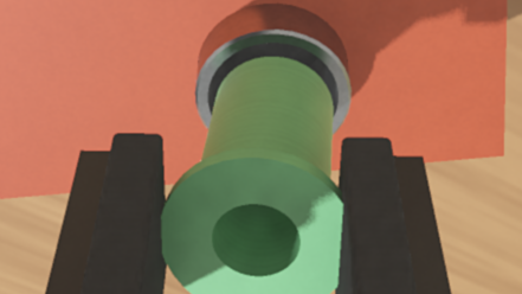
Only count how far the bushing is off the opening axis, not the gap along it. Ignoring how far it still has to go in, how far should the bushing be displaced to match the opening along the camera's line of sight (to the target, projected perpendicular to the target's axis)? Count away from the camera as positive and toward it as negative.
+1.3 mm
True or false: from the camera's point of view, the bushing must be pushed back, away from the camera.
True
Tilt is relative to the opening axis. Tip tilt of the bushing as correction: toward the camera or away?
As correction, the tip should be tilted 6° toward the camera.
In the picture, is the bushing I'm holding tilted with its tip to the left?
No
